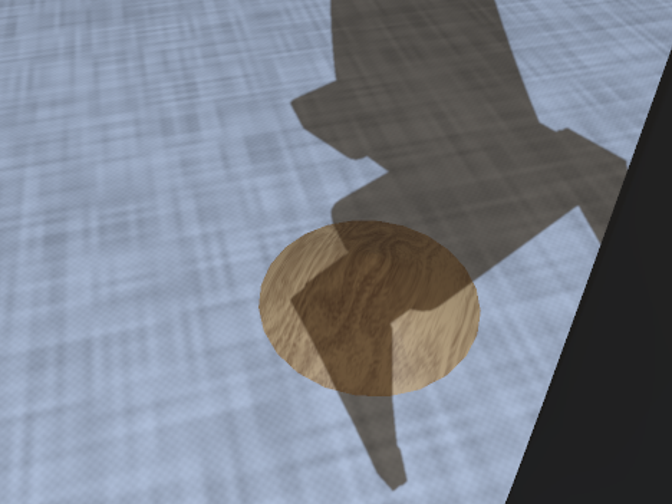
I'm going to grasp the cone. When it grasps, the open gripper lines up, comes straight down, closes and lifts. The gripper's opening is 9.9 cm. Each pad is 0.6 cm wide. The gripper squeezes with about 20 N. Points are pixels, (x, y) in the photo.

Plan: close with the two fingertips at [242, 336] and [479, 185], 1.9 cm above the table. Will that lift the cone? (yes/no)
no
